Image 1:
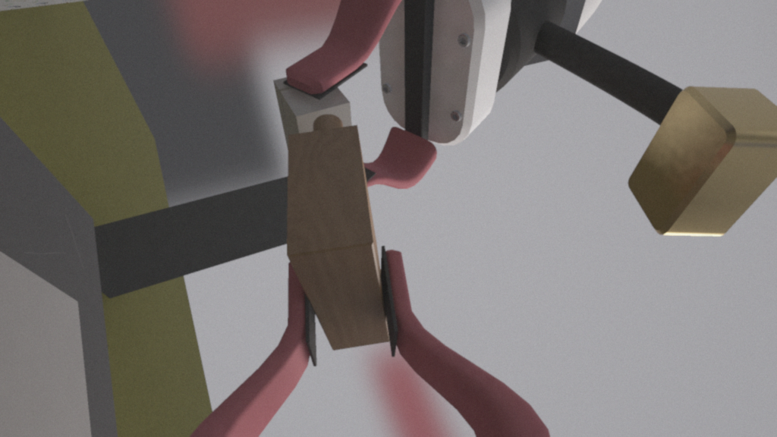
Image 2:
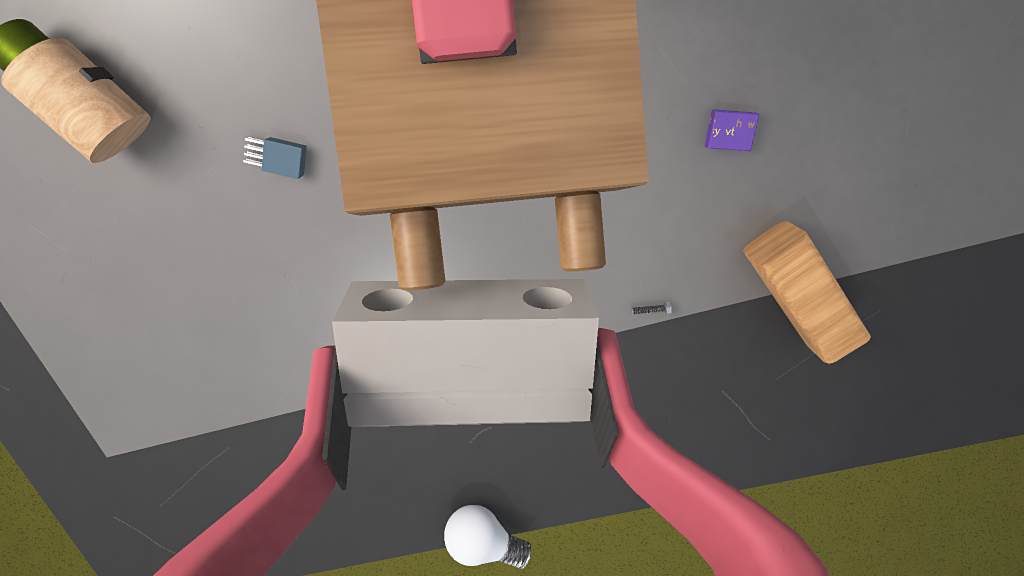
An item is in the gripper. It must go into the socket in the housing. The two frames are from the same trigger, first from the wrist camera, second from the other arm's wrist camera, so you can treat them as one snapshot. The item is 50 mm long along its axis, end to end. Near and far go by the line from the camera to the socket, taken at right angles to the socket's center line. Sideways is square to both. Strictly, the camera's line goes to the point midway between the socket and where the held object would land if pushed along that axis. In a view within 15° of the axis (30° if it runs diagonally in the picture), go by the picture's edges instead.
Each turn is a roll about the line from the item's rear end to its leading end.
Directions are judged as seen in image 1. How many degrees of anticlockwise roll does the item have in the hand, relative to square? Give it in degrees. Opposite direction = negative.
6

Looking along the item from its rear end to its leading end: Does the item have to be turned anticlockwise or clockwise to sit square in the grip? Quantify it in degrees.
6° clockwise
